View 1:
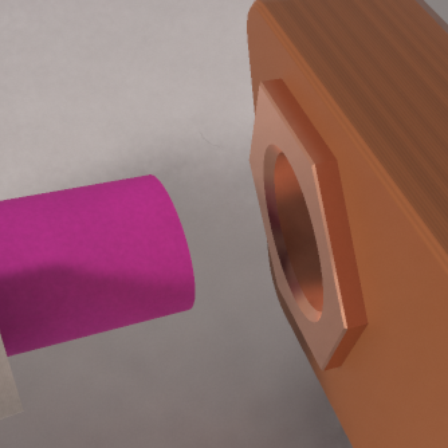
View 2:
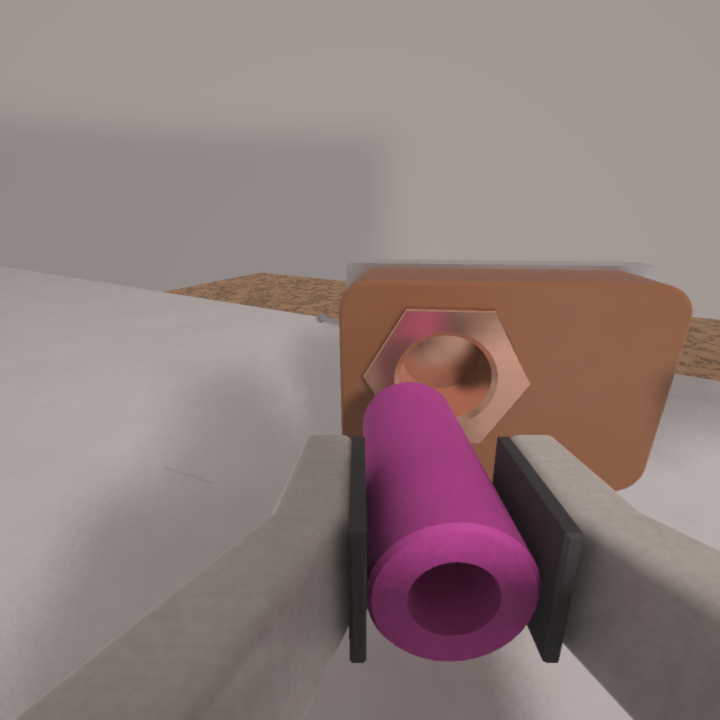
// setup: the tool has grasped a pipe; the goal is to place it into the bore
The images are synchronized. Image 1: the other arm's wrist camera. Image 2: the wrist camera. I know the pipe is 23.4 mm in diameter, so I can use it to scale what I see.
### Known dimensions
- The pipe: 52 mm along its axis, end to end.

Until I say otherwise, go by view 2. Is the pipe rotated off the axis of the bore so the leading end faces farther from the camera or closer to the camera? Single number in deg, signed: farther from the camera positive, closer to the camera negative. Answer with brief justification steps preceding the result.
If it were straight, the pipe would be seen about 30° from end-on
It's seen about 27° from end-on
Its rear end leans 30 - 27 = 3° closer to the camera, so its leading end points farther from the camera
Answer: +3

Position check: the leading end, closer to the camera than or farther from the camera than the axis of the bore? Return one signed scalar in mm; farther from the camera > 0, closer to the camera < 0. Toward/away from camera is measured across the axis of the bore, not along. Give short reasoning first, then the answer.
View 2: leading end at (408, 424), bore at (445, 380)
View 1: leading end at (168, 243), bore at (291, 235)
Let g be the gap along the axis, d the offset away from view 2's camera, and s the offset to the right in view 2
s ≈ -11.0 mm
In view 2 it looks 9.5 mm out along the axis: 0.42 g + 0.9 d + 0.1 s = 9.5
In view 1 it looks 20.7 mm out along the axis: 0.97 g + 0.12 d - 0.19 s = 20.7
Solving: g = 18.8 mm, d = 3.0 mm
Answer: +3.0

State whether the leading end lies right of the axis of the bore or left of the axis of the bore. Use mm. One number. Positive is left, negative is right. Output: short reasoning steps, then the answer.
Leading end at (408, 424), bore at (445, 380)
Gap along the axis ≈ 18.7 mm
Pushed straight in, it lands at (408, 392)
Its miss has a component of 37.4 px left
Scale that way ≈ 3.39 px/mm
Offset = 37.4 / 3.39 = 11.0 mm
Answer: +11.0

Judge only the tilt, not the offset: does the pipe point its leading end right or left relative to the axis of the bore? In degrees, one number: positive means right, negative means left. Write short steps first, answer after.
Leading end at (408, 424)
50 mm back along its center line: (450, 584)
If it were straight, that would be at (404, 604)
The difference has a component of 47.6 px right
At about 7.21 px/mm, that's 47.6 / 7.21 = 6.6 mm
Its rear end leans asin(6.6 / 50) = 8° that way, so its leading end points left
Answer: -8
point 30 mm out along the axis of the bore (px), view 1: (106, 275)
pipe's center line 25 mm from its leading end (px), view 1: (12, 277)
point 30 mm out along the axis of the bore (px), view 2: (455, 435)
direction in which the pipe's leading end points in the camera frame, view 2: [0.00, -0.29, 0.96]
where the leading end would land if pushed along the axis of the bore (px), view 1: (274, 222)

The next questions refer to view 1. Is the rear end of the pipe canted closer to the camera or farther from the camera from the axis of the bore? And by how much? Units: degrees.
closer, 8°

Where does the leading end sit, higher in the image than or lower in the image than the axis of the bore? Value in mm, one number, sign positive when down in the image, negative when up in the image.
-2.9

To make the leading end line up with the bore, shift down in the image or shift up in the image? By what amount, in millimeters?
down, 2.9 mm
